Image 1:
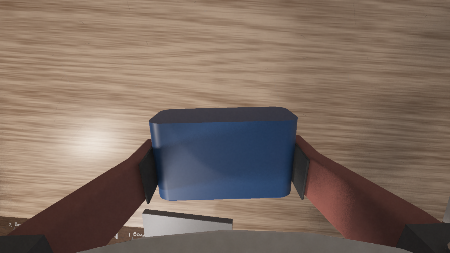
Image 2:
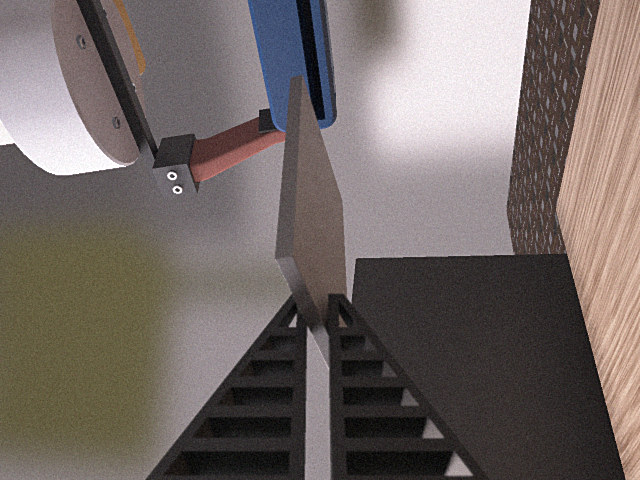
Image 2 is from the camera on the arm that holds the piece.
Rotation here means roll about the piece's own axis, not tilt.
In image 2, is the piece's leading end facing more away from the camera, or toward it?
Away
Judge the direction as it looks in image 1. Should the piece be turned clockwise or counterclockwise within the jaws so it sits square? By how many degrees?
Counterclockwise, 16°
